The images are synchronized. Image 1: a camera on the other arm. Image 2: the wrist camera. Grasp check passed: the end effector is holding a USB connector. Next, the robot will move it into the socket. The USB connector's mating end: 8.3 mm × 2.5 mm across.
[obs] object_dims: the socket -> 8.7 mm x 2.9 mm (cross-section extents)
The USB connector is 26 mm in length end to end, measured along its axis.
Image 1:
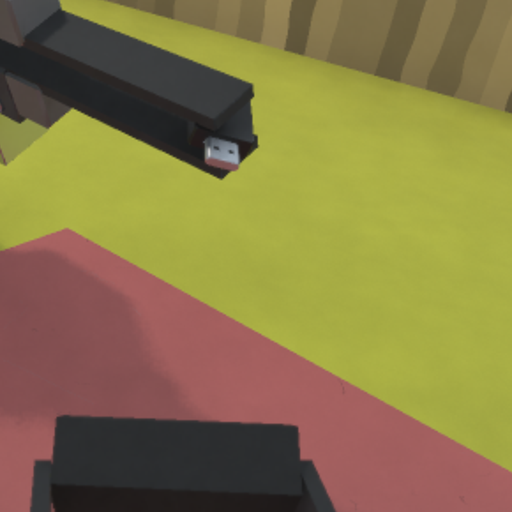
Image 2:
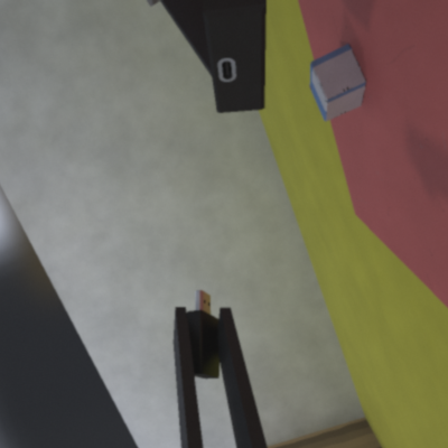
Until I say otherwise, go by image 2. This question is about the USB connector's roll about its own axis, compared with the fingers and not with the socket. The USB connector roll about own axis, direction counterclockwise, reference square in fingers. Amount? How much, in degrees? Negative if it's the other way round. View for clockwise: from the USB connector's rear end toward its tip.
29
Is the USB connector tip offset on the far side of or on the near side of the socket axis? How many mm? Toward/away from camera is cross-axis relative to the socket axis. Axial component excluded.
10.2 mm to the far side
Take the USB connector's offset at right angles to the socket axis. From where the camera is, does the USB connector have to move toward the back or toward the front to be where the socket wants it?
front
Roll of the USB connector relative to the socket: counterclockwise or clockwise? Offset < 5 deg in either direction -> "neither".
counterclockwise
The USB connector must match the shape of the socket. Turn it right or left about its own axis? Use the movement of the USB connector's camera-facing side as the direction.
right
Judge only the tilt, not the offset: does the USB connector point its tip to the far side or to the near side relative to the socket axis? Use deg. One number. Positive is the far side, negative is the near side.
1
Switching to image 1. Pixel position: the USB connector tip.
(222, 164)
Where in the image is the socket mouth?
(172, 429)
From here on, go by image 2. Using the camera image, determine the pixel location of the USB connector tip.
(203, 292)
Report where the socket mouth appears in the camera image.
(227, 70)
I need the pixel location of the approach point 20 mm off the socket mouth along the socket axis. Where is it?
(225, 130)
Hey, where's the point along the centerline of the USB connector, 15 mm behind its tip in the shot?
(203, 340)
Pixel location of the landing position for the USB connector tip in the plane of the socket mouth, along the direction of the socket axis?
(209, 91)
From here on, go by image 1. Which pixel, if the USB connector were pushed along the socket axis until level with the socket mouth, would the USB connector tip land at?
(225, 415)
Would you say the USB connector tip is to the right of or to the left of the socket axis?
right
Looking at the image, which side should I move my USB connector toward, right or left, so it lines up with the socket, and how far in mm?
Left, 10.2 mm
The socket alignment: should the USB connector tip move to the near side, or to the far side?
far side
